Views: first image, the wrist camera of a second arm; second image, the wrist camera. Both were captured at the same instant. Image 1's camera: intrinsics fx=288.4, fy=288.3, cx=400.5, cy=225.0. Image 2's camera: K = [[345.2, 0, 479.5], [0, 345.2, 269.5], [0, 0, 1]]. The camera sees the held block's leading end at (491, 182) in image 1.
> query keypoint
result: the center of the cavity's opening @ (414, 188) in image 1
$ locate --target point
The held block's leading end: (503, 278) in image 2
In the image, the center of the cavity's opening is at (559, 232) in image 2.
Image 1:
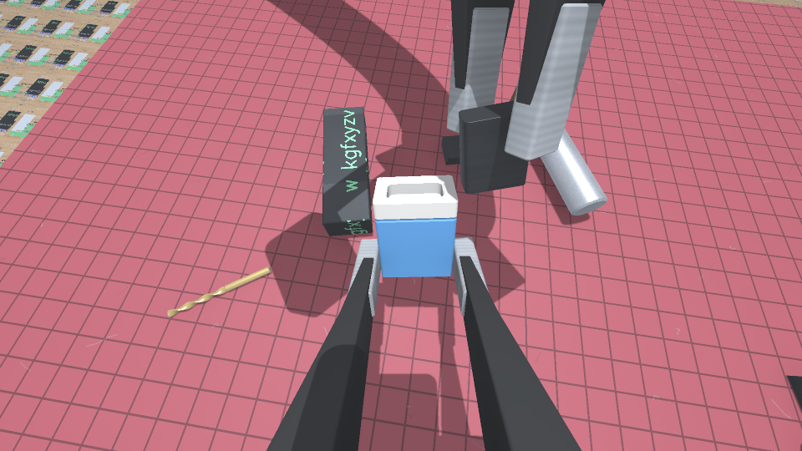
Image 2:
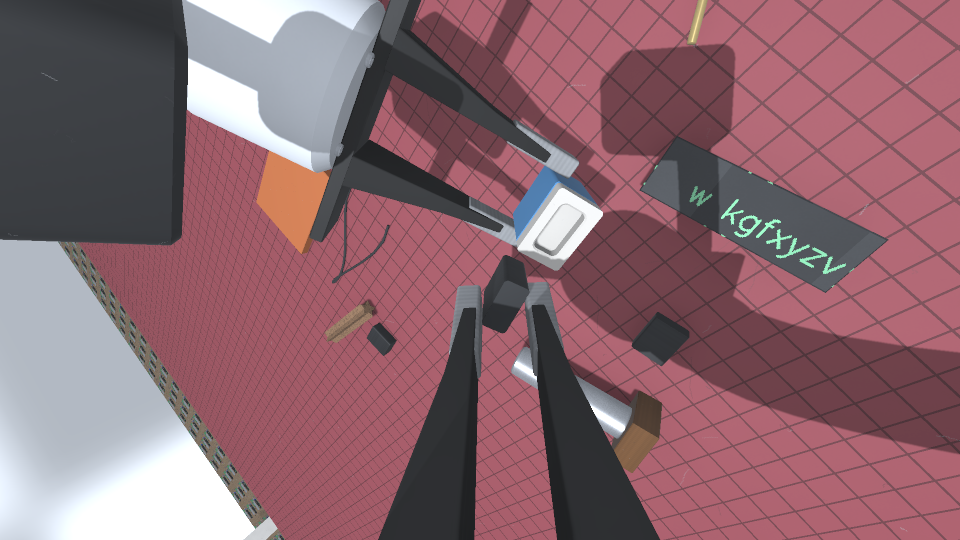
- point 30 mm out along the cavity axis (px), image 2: (574, 270)
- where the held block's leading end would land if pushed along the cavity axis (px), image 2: (503, 269)
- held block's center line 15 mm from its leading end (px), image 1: (494, 140)

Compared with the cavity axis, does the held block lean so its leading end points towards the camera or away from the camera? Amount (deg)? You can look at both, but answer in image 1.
5 degrees away

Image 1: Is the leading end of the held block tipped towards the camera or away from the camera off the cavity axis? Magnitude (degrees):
5 degrees away
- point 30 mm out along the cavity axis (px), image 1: (412, 108)
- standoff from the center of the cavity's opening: 7.6 mm
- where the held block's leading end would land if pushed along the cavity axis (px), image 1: (488, 201)

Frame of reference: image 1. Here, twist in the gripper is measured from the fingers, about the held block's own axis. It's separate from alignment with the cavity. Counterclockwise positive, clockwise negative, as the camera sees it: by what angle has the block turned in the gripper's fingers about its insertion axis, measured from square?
-29°

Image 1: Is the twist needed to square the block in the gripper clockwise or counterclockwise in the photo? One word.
counterclockwise
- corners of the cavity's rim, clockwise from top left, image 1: (387, 182), (441, 180), (444, 195), (385, 197)

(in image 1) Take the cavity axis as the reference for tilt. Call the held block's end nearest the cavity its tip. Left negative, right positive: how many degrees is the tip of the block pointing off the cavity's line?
6°

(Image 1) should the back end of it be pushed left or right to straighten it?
right

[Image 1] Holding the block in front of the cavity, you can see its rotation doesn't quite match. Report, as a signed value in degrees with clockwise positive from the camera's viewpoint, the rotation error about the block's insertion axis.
-5 degrees

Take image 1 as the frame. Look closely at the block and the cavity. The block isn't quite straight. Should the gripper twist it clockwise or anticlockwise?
clockwise
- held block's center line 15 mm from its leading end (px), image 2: (504, 295)

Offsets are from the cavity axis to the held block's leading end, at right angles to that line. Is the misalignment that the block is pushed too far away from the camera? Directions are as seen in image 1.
No

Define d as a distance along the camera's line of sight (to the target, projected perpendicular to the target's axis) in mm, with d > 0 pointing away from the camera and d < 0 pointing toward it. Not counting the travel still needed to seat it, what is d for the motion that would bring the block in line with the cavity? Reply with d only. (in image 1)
6.4
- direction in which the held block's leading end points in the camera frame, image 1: [0.16, 0.74, 0.66]
